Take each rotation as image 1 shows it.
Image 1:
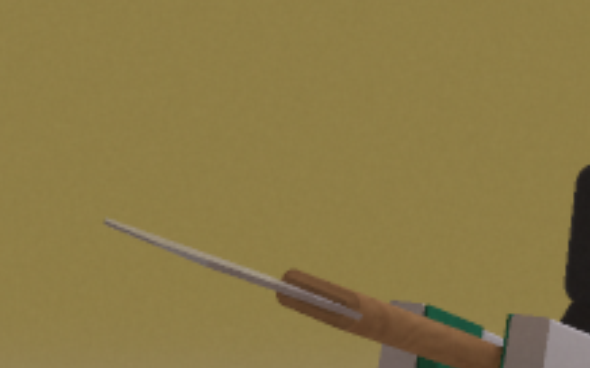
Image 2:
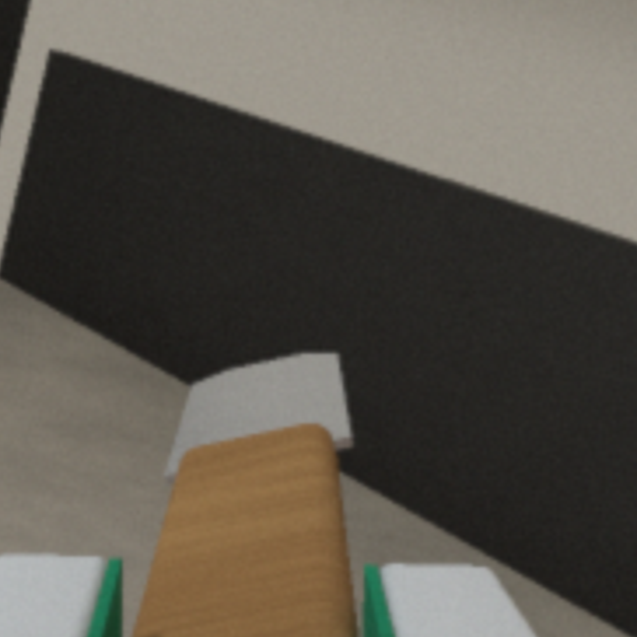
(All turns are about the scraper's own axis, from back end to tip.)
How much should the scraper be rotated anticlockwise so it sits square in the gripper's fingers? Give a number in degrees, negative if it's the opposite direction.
14
